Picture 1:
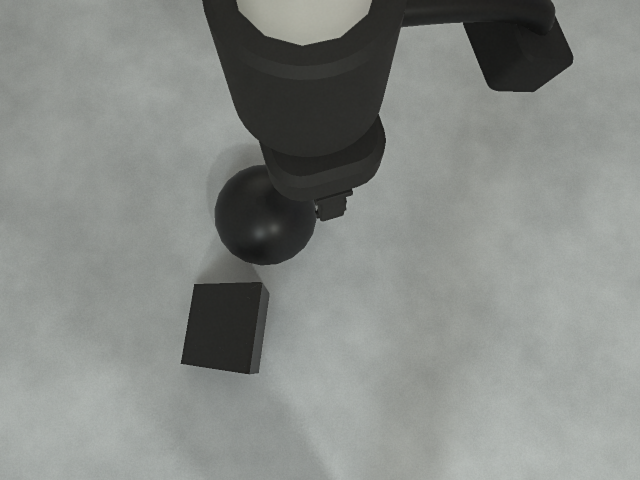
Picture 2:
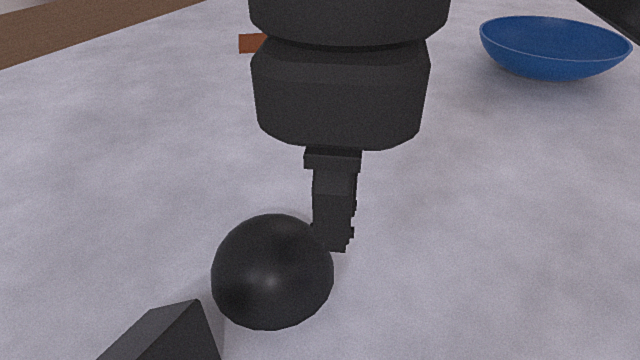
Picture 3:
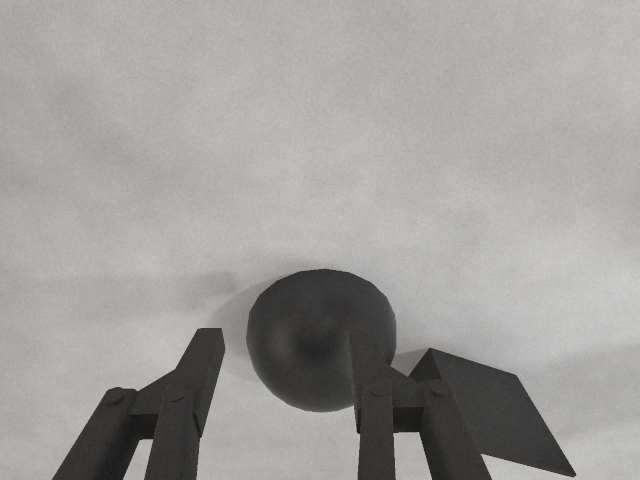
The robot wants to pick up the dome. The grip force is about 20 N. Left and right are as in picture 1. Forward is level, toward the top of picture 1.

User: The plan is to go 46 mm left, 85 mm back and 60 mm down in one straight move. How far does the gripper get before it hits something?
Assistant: About 28 mm
